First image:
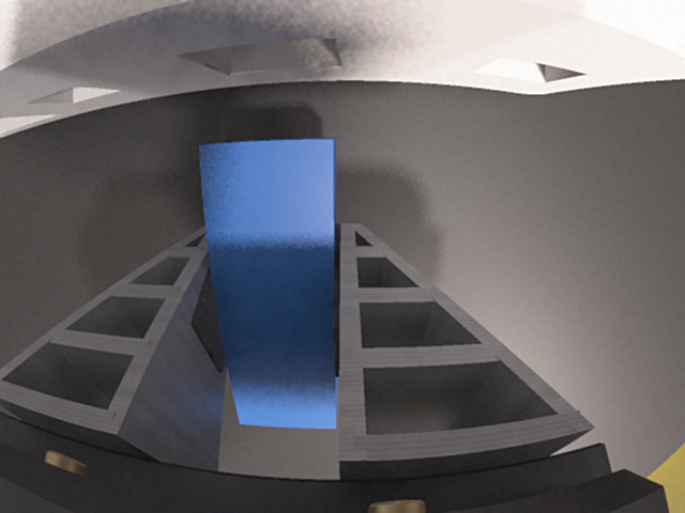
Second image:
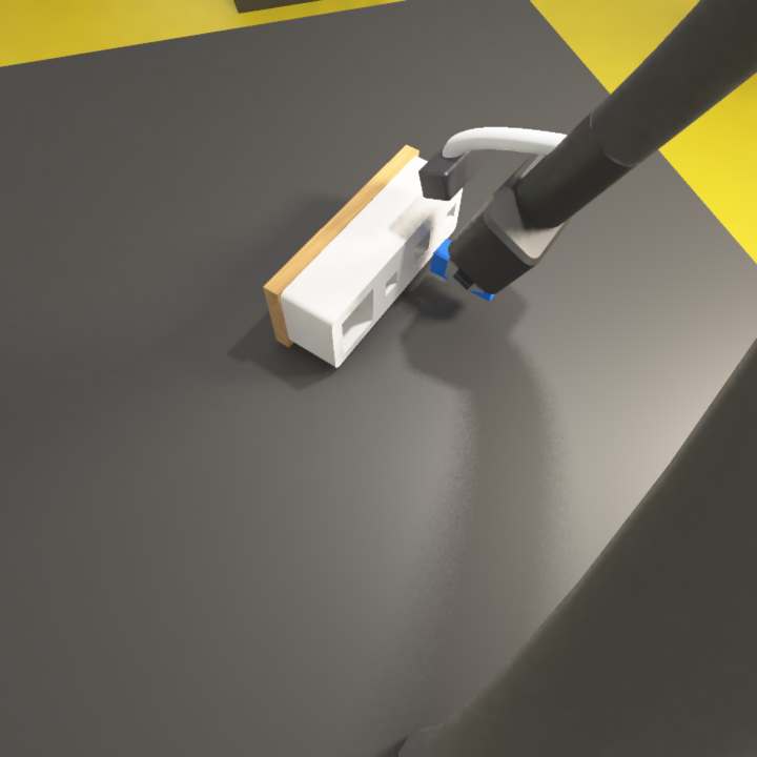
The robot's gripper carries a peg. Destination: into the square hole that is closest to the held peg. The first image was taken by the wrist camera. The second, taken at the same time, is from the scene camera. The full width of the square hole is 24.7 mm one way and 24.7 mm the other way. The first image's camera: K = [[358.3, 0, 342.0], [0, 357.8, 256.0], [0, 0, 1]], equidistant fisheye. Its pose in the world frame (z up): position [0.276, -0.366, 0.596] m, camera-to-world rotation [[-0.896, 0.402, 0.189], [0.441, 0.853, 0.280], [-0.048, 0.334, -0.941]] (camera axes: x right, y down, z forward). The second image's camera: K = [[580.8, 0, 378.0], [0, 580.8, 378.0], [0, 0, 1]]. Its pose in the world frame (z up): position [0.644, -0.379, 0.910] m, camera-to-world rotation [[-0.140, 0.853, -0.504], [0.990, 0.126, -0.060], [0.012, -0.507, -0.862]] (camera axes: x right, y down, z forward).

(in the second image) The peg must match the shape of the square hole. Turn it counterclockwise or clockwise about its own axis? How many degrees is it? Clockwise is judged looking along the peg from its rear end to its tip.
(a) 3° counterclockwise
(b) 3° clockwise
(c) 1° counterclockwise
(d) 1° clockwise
a
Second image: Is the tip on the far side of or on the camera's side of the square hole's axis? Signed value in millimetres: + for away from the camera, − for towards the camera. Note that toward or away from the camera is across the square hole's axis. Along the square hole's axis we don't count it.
0.6
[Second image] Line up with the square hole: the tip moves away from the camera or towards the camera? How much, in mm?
0.6 mm towards
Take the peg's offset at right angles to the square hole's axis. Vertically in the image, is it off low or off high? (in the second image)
High
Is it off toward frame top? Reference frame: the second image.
Yes
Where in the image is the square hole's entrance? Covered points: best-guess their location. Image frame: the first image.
(270,59)
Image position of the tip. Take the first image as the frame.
(276,139)
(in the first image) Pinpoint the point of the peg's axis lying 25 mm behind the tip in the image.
(281,266)
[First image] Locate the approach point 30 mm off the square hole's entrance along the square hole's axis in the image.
(274,216)
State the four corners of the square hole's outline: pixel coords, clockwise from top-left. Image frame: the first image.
(178,55), (333,39), (341,68), (230,75)
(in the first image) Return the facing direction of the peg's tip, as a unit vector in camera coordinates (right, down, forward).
[0.00, -0.94, -0.33]
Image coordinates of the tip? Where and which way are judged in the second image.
(437,254)
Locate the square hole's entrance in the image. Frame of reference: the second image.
(422,247)
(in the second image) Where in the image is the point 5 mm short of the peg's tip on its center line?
(442,257)
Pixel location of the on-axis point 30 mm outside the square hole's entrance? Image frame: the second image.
(451,262)
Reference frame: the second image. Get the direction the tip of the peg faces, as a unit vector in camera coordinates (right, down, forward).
[-0.83, -0.49, 0.28]
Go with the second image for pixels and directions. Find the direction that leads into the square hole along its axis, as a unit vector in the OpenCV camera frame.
[-0.83, -0.49, 0.28]
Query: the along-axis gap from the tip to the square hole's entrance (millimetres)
15.4
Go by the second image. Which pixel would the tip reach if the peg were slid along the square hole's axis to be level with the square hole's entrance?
(422,247)
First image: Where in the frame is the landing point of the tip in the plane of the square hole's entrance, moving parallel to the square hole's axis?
(275,59)
